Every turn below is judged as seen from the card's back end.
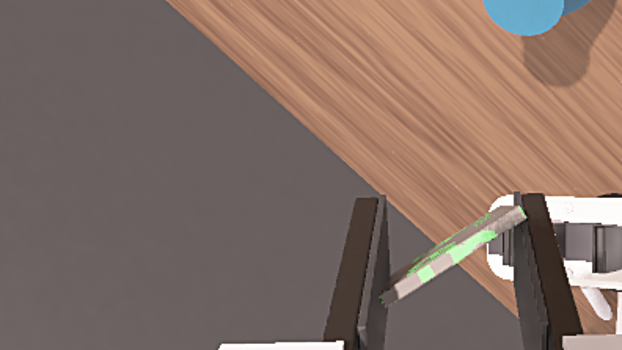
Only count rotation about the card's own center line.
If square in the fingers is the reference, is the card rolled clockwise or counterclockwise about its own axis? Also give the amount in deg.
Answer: counterclockwise, 30°

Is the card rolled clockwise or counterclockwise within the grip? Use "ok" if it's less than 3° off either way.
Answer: counterclockwise
